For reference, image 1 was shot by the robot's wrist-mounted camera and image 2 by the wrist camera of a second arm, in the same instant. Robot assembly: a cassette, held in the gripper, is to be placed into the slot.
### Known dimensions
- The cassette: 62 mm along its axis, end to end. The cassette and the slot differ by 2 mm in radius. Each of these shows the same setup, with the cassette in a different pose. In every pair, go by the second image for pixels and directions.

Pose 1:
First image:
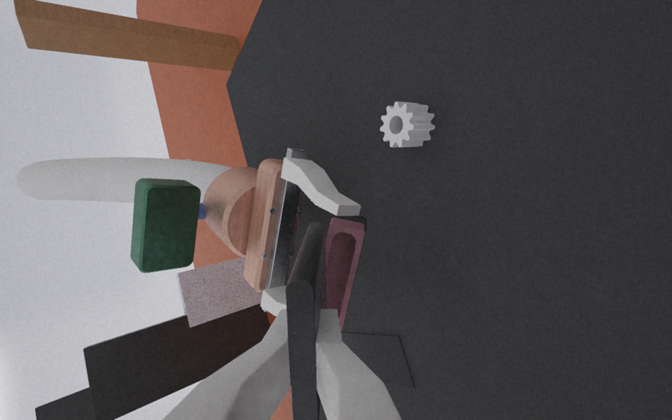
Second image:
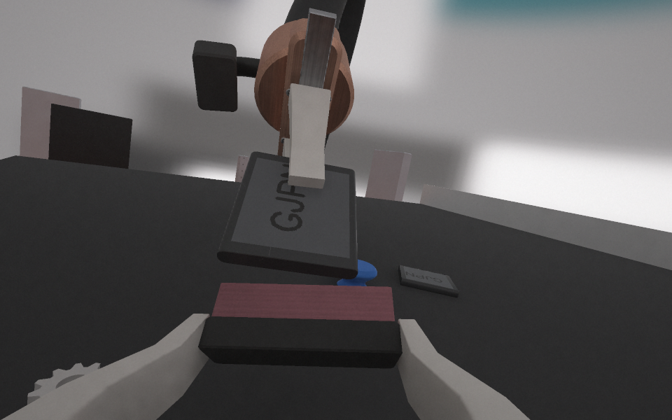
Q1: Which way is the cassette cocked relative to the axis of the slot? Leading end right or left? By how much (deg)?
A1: 0°
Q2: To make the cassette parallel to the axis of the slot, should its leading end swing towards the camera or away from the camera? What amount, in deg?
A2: 3° away
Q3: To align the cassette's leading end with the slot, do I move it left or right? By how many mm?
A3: 8 mm right
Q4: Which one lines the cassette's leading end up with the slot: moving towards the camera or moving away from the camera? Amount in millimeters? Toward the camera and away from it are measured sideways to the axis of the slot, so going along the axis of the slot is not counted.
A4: 8 mm away
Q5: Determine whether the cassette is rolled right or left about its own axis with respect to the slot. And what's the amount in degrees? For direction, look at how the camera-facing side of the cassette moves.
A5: 12° right
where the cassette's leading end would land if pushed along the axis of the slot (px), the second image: (286, 283)
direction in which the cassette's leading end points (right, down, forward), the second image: [-0.02, 0.73, -0.68]

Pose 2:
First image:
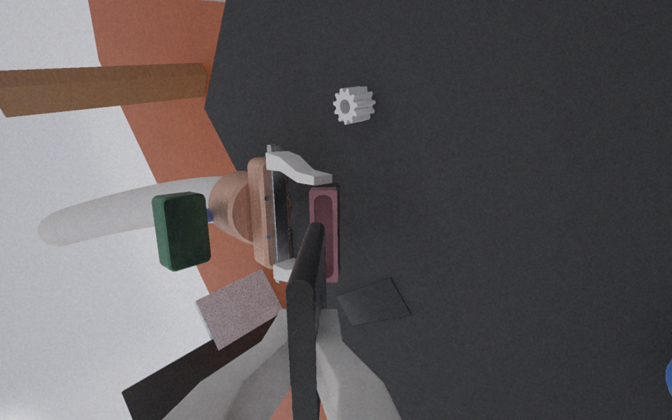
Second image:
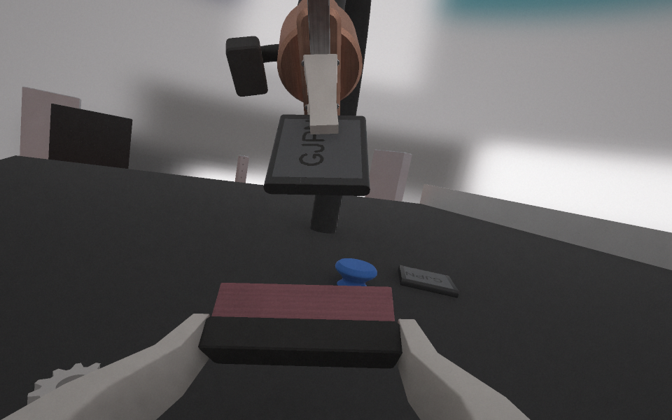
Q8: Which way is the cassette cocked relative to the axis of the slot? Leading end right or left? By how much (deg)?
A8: 0°
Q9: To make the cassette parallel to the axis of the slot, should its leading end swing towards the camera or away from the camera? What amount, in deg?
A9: 0°
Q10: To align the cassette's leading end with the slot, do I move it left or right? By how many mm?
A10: 0 mm
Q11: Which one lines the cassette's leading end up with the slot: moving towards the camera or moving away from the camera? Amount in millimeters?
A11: 0 mm
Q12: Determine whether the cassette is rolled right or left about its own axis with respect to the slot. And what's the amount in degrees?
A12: 0°
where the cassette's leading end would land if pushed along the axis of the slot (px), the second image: (307, 295)
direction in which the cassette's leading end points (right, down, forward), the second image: [-0.03, 0.77, -0.64]

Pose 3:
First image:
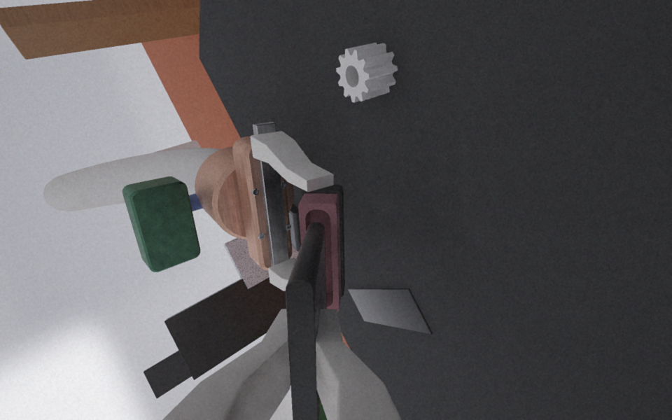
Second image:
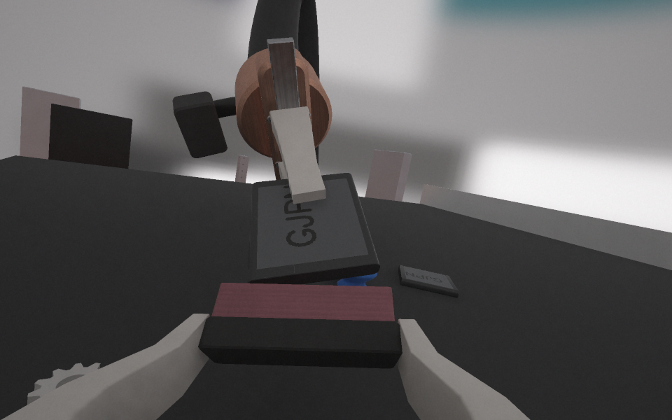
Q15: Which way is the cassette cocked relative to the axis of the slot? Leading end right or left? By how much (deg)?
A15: 10° right
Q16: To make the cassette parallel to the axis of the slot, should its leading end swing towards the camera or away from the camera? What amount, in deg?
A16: 6° away
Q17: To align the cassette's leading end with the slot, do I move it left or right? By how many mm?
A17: 3 mm left
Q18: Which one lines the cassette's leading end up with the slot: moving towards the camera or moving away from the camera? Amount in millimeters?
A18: 0 mm
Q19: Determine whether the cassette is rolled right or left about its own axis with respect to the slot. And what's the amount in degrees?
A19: 0°
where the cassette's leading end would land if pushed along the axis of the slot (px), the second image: (314, 295)
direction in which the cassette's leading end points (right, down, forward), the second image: [0.16, 0.70, -0.70]

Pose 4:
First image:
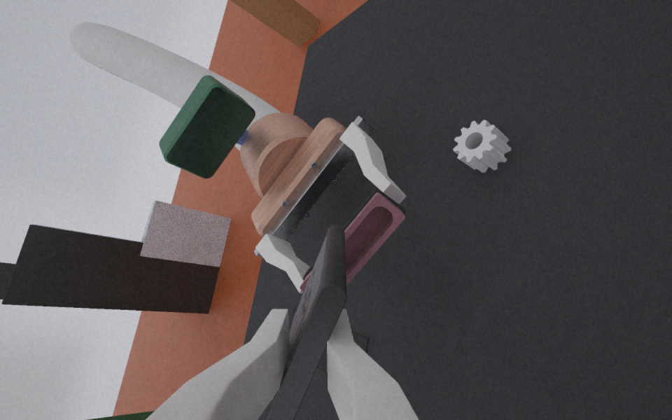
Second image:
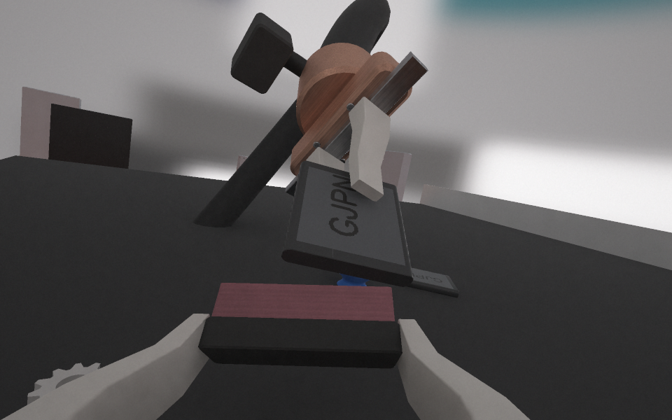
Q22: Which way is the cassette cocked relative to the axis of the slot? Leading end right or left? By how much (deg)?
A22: 1° left
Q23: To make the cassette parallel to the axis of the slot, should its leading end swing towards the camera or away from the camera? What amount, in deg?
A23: 8° away
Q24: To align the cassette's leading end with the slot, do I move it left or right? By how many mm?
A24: 16 mm left
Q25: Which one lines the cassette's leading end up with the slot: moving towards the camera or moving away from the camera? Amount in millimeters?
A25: 7 mm away
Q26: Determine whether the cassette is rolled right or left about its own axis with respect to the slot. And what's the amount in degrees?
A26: 17° right
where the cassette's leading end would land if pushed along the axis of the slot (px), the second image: (349, 289)
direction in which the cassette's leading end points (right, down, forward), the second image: [-0.03, 0.67, -0.74]
